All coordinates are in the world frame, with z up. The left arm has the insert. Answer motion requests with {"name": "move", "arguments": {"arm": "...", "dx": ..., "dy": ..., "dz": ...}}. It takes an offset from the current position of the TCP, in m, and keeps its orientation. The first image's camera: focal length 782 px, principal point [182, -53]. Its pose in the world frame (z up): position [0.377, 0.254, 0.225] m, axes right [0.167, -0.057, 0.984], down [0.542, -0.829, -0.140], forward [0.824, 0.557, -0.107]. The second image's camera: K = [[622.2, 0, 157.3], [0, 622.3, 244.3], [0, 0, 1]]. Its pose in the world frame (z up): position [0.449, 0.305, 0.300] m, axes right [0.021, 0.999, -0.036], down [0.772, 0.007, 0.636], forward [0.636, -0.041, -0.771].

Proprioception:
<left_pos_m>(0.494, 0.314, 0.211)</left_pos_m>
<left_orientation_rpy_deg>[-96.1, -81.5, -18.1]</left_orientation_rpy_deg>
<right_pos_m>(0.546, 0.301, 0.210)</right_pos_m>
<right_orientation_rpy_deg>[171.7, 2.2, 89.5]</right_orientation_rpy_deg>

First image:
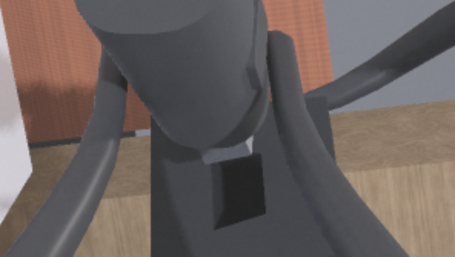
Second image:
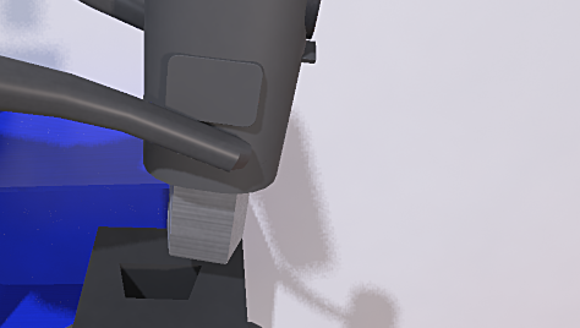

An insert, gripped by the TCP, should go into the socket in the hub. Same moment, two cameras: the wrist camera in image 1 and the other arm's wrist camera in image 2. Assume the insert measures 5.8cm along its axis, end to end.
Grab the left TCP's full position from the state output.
(0.494, 0.314, 0.211)
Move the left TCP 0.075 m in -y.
{"name": "move", "arguments": {"arm": "left", "dx": 0.000, "dy": -0.075, "dz": 0.000}}
